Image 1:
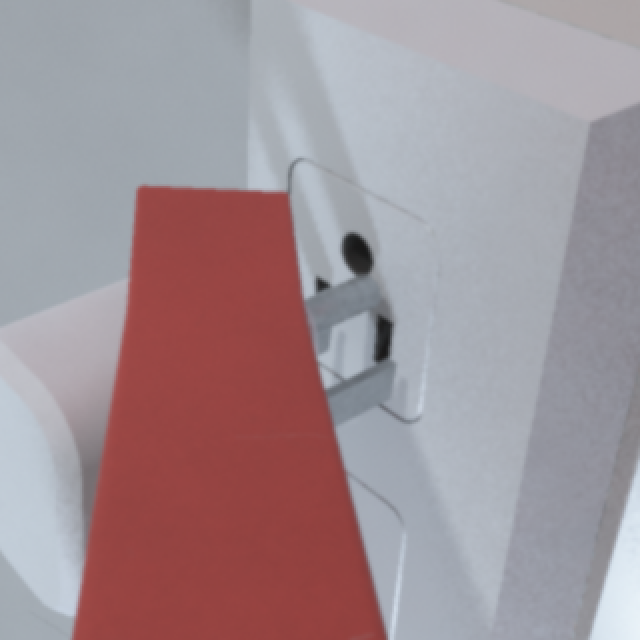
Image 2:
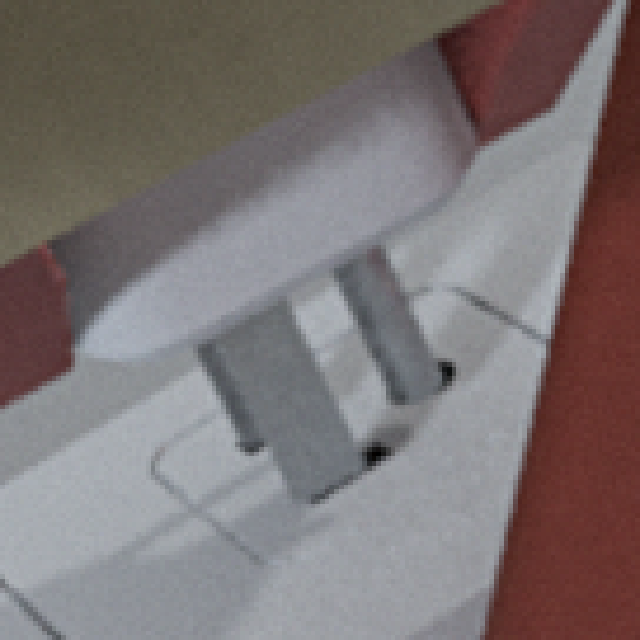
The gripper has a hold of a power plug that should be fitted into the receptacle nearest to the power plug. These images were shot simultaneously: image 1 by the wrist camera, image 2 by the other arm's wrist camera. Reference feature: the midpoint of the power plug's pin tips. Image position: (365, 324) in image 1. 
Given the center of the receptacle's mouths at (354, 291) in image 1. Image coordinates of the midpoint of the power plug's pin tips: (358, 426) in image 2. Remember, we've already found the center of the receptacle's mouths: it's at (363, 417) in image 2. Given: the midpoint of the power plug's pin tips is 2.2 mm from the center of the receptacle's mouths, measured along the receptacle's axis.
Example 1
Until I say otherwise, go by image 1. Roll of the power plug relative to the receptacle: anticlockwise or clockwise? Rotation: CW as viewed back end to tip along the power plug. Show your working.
Across its tip, its midline runs from (330, 298) to (401, 351)
Matched to the receptacle, that would run from (330, 302) to (401, 347)
So it's rolled about 5° clockwise
Answer: clockwise

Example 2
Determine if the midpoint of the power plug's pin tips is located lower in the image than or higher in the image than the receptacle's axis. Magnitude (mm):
lower, 4.8 mm

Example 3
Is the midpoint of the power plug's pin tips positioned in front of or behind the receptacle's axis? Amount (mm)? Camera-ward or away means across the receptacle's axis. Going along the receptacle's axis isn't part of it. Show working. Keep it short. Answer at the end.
Image 1: tip at (365, 324), receptacle at (354, 291)
Image 2: tip at (358, 426), receptacle at (363, 417)
Let g be the gap along the axis, d the offset away from image 1's camera, and s the offset downward in image 1
s ≈ 4.8 mm
In image 1 it looks 0.4 mm out along the axis: 0.8 g + 0.61 d - 0.01 s = 0.4
In image 2 it looks -0.8 mm across the axis (right is positive): -0.85 d - 0.53 s = -0.8
Solving: g = 2.1 mm, d = -2.1 mm
Answer: in front, 2.1 mm

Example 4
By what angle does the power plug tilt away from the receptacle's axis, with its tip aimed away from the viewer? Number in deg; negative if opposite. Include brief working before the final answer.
If it were straight, the power plug would be seen about 53° from end-on
It's seen about 53° from end-on
Its back end leans 53 - 53 = 0°
Answer: 0
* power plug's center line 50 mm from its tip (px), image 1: (51, 470)
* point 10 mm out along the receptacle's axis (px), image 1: (299, 315)
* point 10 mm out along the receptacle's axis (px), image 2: (318, 320)
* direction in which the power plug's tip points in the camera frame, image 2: [0.30, 0.77, 0.56]
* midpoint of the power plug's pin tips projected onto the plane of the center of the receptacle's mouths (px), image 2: (367, 447)
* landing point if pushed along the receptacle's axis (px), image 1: (376, 318)

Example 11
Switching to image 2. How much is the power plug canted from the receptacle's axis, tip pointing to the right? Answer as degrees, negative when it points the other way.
0
